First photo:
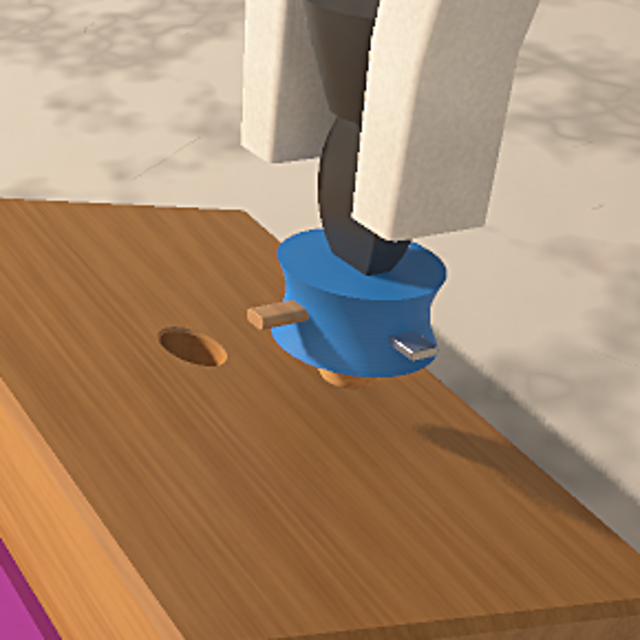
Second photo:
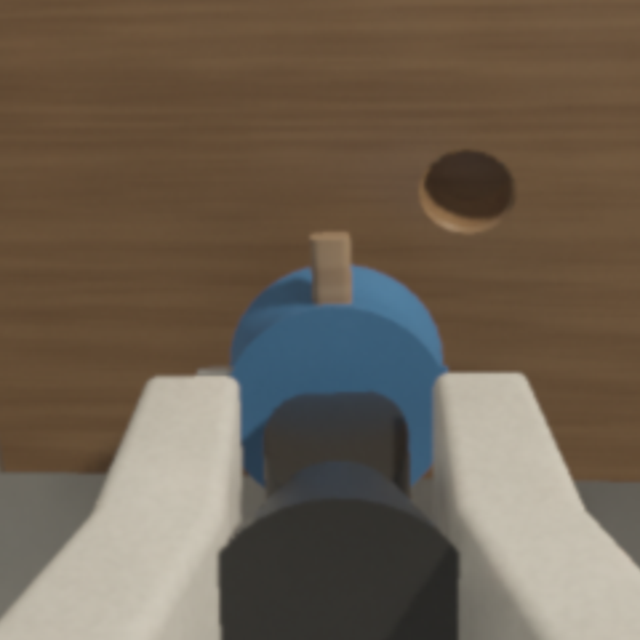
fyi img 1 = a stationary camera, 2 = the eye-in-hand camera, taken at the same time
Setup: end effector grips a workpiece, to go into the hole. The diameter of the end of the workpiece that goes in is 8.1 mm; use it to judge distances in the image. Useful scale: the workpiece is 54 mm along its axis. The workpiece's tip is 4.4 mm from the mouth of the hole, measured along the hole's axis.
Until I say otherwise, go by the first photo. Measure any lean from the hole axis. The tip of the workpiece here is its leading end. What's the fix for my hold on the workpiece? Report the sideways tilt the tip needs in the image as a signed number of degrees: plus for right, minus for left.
-12°
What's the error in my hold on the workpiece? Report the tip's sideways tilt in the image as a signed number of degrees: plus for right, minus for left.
12°
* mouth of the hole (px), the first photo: [192, 346]
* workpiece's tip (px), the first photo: [349, 374]
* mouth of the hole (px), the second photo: [467, 191]
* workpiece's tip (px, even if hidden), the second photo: [335, 339]
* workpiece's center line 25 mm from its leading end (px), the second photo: [337, 451]
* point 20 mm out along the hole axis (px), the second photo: [464, 302]
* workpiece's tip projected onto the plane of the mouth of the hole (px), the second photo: [339, 315]
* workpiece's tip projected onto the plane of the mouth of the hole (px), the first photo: [338, 402]
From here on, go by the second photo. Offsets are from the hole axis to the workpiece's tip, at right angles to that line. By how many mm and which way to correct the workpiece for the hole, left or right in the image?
12.5 mm right
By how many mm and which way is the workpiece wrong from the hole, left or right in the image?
12.5 mm left
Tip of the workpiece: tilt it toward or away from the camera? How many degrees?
Toward, 12°
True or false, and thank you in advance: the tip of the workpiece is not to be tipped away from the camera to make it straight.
True
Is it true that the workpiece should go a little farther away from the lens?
No
